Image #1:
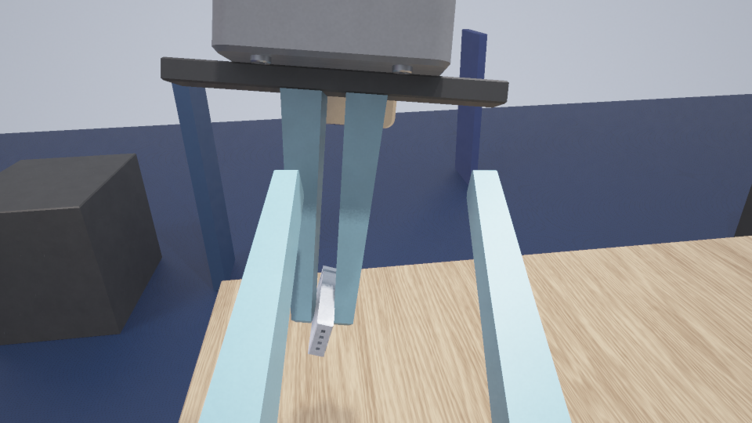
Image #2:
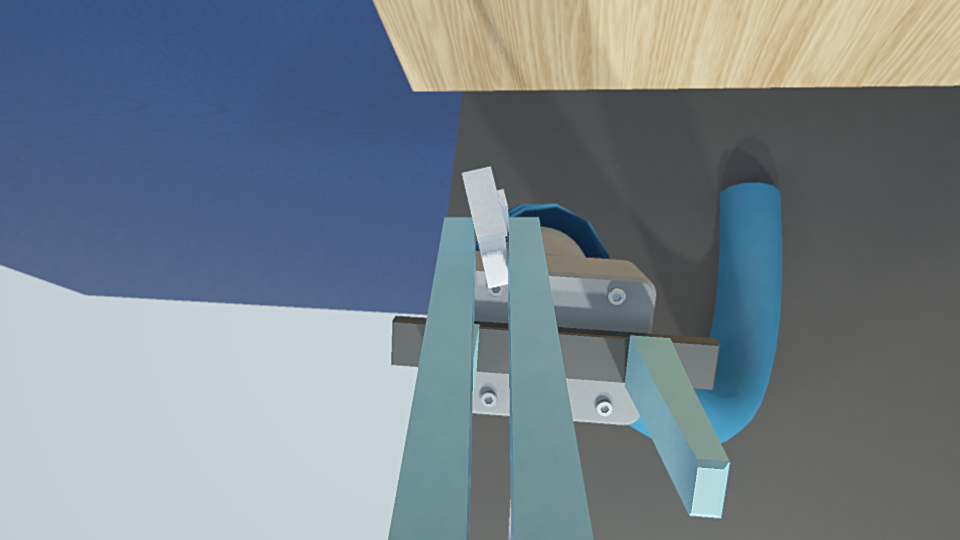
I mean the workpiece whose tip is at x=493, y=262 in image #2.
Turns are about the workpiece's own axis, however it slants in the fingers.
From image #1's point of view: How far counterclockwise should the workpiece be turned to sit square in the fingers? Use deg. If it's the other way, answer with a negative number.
13
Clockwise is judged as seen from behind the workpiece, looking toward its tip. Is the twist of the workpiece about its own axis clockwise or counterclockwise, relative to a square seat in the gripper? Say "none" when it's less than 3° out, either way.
Counterclockwise
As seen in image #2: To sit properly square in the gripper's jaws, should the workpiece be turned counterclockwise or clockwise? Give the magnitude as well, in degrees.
13° clockwise
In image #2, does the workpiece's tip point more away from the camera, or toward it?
Away
